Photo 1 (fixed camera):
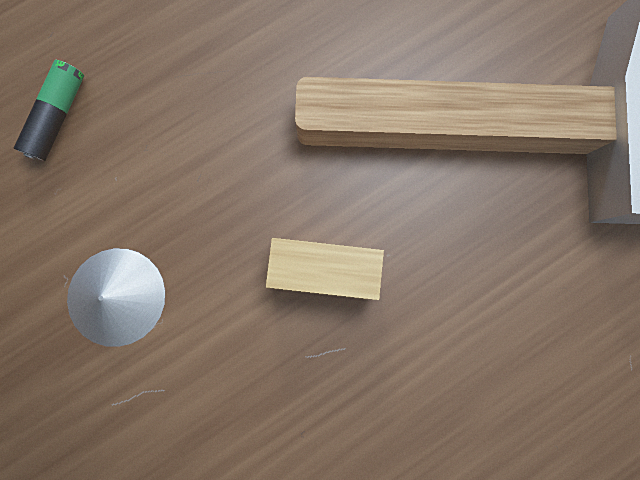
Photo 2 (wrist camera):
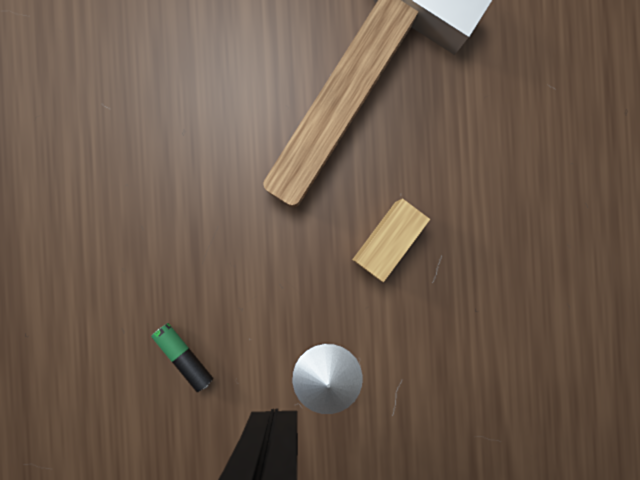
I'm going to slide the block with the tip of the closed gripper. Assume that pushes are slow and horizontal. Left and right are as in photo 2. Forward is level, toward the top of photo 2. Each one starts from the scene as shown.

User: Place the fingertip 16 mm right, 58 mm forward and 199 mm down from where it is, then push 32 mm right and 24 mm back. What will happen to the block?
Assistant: It slides, and turns counterclockwise by about 25° (seen from above).

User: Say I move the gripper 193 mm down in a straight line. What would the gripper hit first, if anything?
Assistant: Nothing

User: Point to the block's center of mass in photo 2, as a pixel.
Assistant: (389, 240)

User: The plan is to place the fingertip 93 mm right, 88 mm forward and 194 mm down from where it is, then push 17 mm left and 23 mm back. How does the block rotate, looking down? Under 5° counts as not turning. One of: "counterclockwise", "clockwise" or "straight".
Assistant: straight

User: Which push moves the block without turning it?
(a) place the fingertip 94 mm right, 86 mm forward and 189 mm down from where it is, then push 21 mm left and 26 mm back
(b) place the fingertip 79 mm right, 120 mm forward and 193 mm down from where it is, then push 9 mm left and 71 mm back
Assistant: (a)

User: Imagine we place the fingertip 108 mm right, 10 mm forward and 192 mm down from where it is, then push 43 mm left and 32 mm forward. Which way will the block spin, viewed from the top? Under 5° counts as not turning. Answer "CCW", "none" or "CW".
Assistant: CW

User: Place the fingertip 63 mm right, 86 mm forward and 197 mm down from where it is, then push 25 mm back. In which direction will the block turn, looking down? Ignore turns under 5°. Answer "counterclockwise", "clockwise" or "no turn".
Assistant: clockwise

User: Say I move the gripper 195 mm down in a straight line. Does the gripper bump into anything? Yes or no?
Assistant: No

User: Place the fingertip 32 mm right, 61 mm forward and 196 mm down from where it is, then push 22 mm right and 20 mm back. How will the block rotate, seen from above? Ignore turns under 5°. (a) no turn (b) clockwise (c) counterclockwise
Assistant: c

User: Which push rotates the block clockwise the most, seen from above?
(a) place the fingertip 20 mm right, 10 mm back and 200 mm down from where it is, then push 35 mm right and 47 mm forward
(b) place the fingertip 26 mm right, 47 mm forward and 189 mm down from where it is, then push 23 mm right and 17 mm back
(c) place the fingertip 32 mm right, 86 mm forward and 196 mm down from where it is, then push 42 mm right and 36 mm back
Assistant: (c)

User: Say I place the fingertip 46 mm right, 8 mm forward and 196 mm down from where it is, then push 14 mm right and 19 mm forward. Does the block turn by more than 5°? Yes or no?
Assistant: Yes

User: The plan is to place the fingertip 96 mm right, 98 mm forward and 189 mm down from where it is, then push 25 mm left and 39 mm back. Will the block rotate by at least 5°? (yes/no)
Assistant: no

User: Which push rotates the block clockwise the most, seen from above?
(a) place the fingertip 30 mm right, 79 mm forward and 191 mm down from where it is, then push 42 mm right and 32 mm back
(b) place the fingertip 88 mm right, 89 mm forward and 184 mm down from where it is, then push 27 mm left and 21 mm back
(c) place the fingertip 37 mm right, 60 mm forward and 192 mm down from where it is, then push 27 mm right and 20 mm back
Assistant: (a)
